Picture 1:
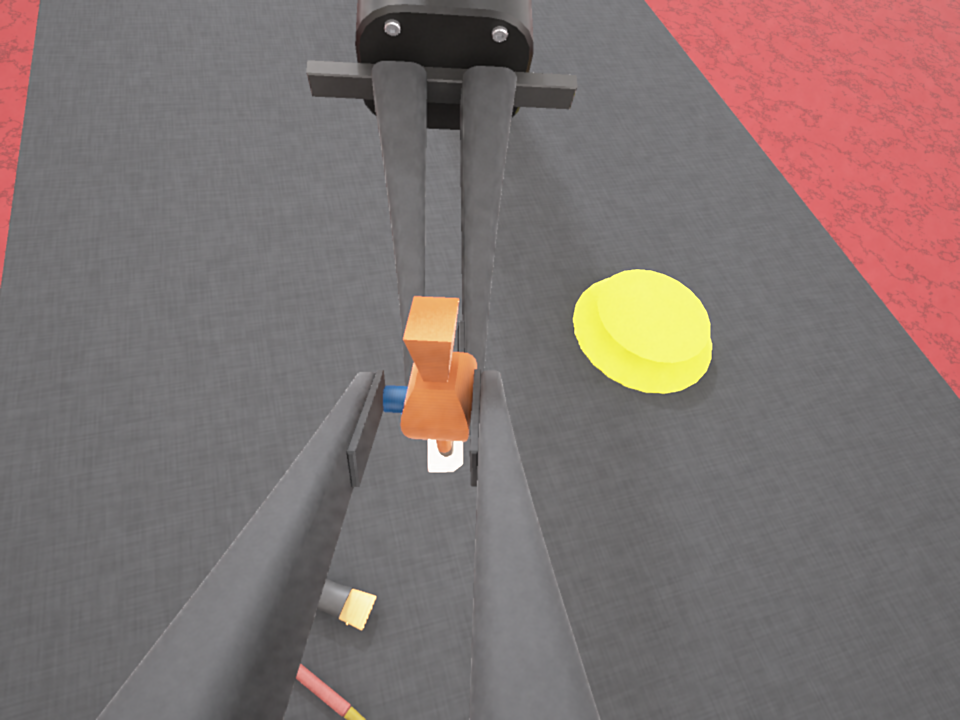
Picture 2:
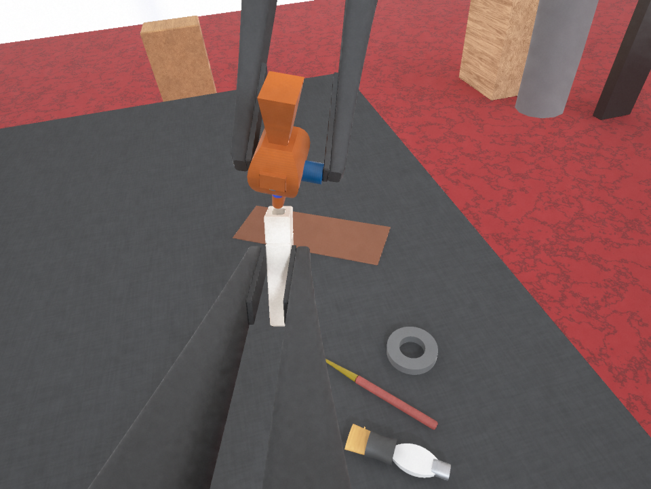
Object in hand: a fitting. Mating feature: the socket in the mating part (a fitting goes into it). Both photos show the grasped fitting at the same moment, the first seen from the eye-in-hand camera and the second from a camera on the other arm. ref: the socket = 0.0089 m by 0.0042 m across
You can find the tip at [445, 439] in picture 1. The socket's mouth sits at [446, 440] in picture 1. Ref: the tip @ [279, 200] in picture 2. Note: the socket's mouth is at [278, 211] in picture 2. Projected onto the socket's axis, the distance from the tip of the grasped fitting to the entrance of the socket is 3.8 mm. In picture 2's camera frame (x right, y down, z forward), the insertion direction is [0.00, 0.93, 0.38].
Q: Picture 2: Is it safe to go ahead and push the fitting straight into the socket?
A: No. Swing the fitting's tail end 2° left and 31° away from the camera, pivoting on its tip. Twist it 7° counterclockwise, as seen from its tail end. Then slide it straight in.
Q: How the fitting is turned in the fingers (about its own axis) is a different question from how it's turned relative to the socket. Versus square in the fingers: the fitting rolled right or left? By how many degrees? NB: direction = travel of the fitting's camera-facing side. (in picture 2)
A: 5° left
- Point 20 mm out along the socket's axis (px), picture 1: [449, 432]
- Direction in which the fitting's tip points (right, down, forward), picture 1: [0.03, 0.68, 0.73]
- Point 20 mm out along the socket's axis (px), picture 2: [276, 152]
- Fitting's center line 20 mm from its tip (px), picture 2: [280, 154]
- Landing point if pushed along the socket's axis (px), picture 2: [279, 210]
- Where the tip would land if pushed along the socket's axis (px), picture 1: [444, 440]
